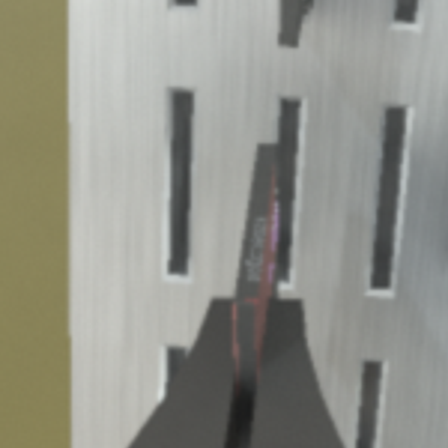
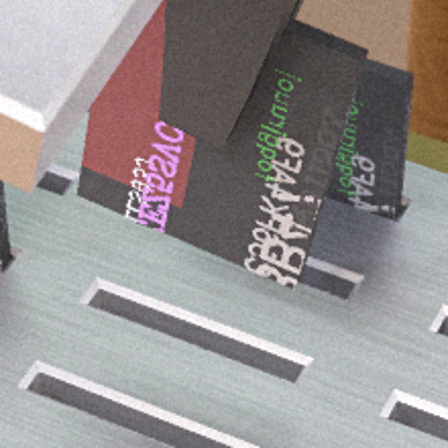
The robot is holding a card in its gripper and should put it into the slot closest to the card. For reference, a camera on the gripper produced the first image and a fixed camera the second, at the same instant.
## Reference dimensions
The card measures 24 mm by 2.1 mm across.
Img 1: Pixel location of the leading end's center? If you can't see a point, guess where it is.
[269, 236]
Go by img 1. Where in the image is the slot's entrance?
[284, 195]
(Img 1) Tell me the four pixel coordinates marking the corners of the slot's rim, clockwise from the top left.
[279, 100], [301, 101], [289, 285], [268, 283]
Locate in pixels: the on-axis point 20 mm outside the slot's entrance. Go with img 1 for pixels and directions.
[275, 254]
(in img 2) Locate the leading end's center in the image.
[188, 236]
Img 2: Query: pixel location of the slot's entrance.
[195, 330]
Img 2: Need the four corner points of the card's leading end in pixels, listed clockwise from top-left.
[85, 183], [302, 276], [294, 291], [76, 196]
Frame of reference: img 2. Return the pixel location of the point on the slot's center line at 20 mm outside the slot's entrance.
[194, 196]
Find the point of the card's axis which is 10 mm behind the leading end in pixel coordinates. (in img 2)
[203, 169]
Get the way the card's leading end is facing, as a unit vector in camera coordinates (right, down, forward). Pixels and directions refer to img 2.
[-0.16, 0.59, 0.79]
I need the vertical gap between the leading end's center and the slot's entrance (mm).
15.1
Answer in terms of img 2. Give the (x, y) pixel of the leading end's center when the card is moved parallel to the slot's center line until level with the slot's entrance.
[189, 336]
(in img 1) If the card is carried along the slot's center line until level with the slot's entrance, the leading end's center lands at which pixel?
[276, 193]
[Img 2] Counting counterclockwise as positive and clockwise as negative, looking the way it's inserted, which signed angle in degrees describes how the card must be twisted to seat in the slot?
-3°
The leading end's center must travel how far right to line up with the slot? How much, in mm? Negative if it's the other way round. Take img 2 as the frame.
0.6
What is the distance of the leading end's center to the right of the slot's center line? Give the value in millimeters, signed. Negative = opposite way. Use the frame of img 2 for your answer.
-0.6
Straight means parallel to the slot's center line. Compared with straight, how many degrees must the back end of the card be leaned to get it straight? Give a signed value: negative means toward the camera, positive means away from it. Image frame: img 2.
+4°
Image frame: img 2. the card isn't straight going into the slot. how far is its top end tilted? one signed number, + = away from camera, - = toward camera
-4°
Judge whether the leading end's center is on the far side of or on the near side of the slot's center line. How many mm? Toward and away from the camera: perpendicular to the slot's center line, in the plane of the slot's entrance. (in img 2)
0.8 mm to the near side
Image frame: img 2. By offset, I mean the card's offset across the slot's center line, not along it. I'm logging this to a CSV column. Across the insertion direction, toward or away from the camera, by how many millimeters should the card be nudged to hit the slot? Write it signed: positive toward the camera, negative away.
-0.8
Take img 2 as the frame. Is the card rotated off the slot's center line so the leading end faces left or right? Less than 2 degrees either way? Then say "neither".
Left
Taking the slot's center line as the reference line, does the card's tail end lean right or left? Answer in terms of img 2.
Right
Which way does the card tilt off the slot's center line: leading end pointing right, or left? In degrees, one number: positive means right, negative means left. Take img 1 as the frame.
-2
